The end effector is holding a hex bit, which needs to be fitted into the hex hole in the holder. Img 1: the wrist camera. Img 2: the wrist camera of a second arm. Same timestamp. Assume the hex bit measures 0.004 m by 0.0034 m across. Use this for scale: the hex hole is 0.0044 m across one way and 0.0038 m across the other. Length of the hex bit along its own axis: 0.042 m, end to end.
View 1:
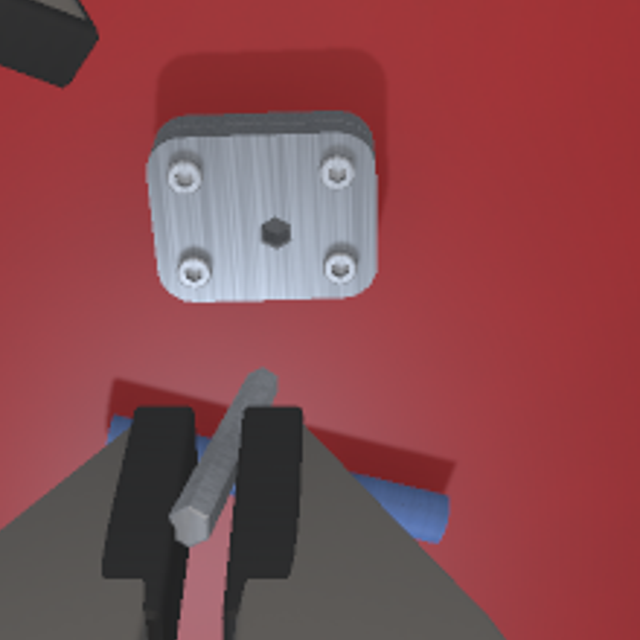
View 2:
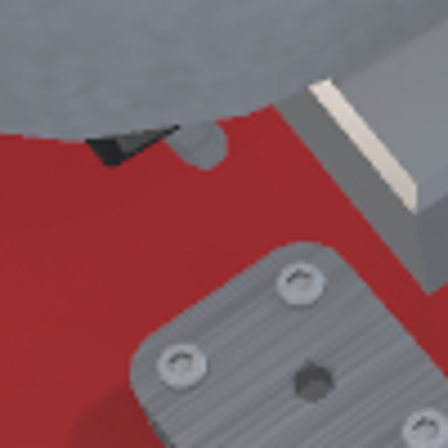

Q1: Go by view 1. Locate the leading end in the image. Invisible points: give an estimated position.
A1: (262, 382)
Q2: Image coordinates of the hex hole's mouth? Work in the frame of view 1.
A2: (275, 233)
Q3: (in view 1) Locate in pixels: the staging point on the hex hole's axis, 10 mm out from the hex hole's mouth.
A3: (273, 263)
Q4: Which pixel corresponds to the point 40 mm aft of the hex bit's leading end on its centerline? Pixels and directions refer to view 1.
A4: (193, 519)
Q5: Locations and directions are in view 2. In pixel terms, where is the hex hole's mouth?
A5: (312, 380)
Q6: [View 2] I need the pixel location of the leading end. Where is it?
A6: (206, 148)
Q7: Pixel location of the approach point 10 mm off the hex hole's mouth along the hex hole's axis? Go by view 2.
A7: (298, 336)
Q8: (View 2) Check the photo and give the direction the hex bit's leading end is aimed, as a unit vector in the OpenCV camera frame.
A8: [0.14, 0.16, 0.98]
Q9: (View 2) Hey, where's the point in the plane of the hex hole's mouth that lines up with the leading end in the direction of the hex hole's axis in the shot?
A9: (289, 393)
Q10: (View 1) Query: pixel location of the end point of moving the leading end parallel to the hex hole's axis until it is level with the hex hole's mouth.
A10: (276, 216)
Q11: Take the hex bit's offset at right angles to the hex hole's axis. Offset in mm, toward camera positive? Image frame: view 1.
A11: 2.7 mm
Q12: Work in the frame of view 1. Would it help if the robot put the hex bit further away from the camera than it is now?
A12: Yes
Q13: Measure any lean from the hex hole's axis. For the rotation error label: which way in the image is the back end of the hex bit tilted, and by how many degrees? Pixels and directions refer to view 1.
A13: Left, 7°
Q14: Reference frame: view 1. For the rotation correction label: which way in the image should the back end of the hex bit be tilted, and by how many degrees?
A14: Right, 7°
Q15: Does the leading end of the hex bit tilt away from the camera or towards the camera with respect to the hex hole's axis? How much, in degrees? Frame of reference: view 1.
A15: Away, 13°
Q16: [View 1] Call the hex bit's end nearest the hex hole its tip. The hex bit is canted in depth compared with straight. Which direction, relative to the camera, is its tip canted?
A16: Away from the camera
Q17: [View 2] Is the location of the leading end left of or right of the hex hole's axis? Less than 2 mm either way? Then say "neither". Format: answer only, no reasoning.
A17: Left
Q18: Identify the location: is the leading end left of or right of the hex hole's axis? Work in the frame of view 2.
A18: Left
